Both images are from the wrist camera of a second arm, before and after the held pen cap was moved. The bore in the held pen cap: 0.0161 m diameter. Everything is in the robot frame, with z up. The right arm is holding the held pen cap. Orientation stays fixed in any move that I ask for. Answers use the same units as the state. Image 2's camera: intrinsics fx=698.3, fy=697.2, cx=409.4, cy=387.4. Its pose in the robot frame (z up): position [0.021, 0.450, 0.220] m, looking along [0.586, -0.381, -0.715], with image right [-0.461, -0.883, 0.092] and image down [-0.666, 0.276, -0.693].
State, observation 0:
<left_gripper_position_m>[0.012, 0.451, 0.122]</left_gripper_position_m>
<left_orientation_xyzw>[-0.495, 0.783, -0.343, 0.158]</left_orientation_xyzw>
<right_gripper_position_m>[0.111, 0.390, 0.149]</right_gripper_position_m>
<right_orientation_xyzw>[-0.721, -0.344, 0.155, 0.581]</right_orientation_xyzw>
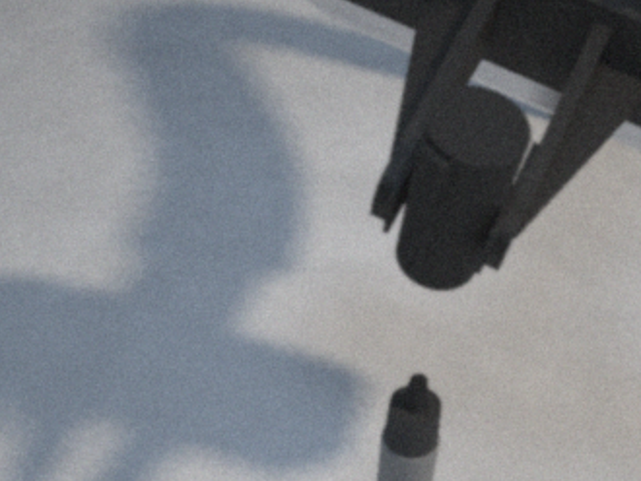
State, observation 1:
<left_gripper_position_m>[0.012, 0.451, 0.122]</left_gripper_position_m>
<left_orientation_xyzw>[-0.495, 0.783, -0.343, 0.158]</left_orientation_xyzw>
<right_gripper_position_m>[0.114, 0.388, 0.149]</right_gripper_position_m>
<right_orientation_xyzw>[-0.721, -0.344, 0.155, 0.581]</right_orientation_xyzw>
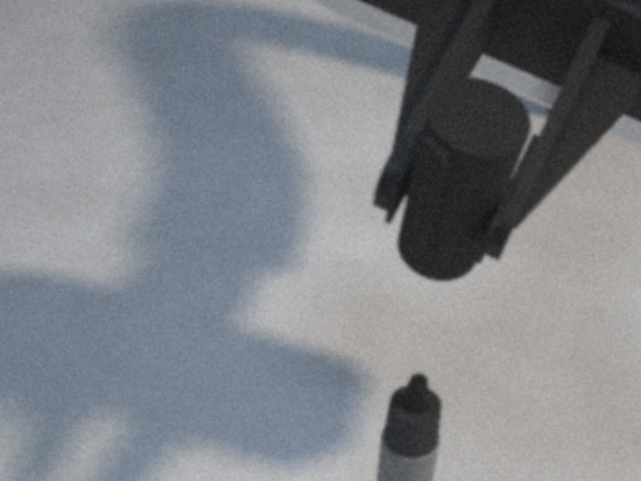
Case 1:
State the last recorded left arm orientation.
[-0.495, 0.783, -0.343, 0.158]
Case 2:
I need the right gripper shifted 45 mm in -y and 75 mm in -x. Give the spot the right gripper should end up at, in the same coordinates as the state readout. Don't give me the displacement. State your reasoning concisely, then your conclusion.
Now at [0.114, 0.388, 0.149]
Move by [-0.075, -0.045, 0.000]
x: 0.114 - 0.075 = 0.039
y: 0.388 - 0.045 = 0.343
z: 0.149 + 0.000 = 0.149
Final answer: [0.039, 0.343, 0.149]
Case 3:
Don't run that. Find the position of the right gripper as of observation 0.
[0.111, 0.390, 0.149]
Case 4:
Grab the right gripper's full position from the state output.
[0.114, 0.388, 0.149]
